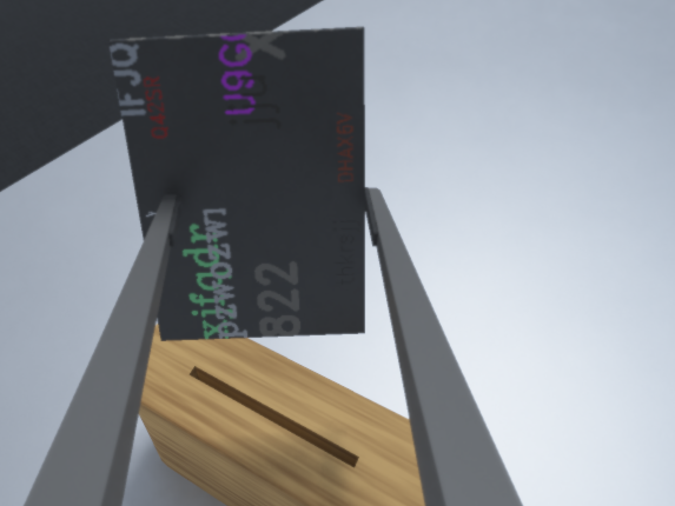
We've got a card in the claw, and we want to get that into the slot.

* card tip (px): [262, 336]
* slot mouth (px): [268, 413]
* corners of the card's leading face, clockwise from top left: [166, 338], [359, 331], [359, 334], [166, 341]
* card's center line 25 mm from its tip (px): [256, 261]
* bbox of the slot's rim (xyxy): [188, 365, 359, 468]
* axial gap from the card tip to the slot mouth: 34.7 mm
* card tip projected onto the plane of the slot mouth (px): [276, 400]
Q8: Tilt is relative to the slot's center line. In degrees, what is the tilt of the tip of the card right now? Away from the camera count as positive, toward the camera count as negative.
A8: -12°
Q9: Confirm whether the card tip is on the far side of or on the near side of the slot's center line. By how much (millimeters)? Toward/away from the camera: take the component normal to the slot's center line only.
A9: 2.9 mm to the far side
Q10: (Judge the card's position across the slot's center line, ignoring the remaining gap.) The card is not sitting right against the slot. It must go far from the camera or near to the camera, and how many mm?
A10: Near to the camera, by 2.9 mm.
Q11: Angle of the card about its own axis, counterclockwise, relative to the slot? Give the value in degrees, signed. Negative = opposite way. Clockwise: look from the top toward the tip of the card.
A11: 31
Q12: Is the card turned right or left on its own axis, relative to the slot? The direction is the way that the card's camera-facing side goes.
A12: right
